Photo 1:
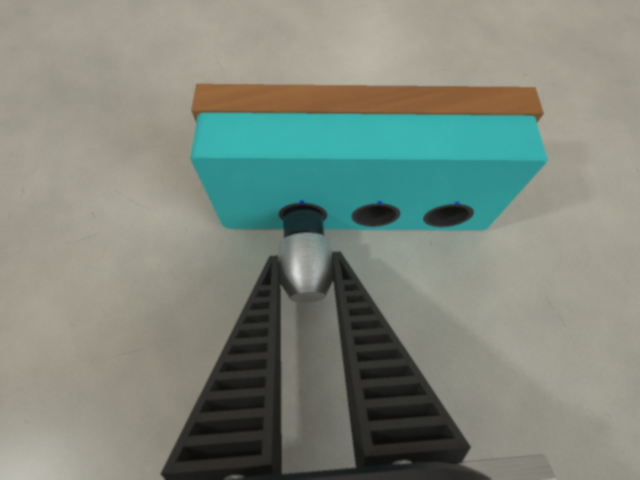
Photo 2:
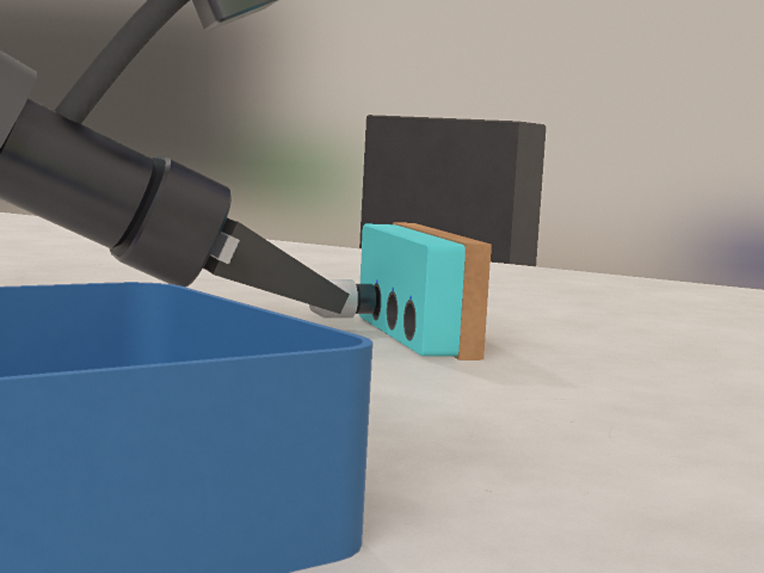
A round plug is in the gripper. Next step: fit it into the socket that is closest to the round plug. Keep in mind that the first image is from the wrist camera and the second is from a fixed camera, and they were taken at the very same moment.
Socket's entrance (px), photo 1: (303, 215)
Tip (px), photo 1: (302, 214)
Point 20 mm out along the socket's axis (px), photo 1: (302, 258)
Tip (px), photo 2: (375, 298)
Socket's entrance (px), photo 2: (376, 301)
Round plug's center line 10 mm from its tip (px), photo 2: (358, 298)
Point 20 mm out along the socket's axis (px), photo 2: (341, 301)
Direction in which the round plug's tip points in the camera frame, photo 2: [0.94, 0.01, 0.35]
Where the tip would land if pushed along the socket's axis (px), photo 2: (376, 298)
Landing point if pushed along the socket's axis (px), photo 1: (302, 213)
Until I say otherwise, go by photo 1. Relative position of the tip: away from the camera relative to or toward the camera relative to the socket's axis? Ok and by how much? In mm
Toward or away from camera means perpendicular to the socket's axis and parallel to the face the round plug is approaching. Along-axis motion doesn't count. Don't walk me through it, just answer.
Toward, 1.6 mm
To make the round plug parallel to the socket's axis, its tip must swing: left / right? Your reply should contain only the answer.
Right
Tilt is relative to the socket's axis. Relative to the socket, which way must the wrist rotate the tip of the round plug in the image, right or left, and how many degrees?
Right, 4 degrees
